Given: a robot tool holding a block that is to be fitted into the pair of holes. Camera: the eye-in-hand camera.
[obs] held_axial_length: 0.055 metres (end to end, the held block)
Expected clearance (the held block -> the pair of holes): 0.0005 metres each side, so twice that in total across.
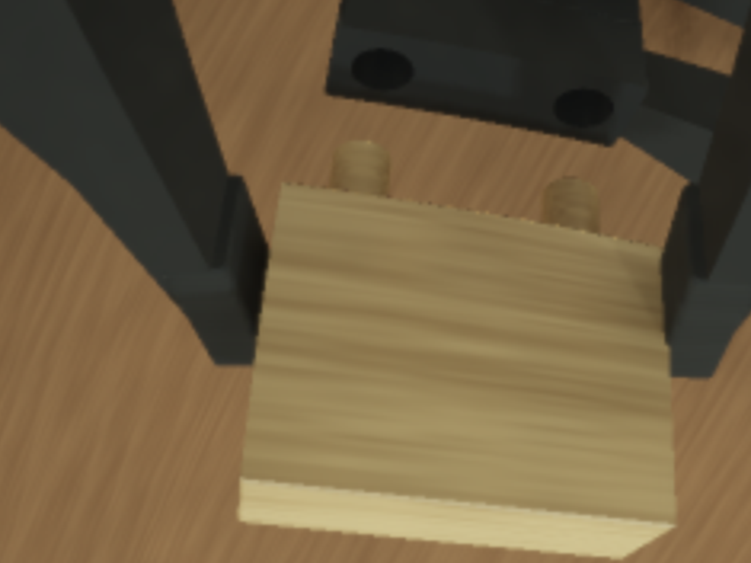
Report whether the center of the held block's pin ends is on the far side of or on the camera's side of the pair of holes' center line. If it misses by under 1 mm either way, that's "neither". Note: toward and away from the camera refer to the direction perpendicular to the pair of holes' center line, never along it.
far side

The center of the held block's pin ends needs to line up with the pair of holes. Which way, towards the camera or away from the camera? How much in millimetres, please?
towards, 4 mm

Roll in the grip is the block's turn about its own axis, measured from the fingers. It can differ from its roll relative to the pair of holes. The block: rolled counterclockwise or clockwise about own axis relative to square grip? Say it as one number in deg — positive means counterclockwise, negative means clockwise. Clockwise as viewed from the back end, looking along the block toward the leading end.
-15

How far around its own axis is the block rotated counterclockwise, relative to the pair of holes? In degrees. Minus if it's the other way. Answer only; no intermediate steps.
0

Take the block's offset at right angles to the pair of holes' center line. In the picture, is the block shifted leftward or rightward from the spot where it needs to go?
It's shifted leftward.

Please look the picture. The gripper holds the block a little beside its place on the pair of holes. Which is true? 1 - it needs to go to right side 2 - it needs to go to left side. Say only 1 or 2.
1

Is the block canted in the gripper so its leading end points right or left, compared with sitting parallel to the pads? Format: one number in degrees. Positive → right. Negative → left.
0

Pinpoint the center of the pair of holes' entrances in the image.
[484, 88]

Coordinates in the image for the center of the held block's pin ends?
[468, 173]

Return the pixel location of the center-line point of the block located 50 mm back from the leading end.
[453, 485]

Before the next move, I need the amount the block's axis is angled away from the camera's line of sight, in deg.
53°

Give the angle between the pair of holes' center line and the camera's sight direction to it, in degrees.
48°

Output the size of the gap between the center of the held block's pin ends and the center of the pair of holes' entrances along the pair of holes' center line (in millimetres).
14 mm

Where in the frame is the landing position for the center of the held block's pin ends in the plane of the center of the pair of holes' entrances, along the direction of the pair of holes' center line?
[471, 103]
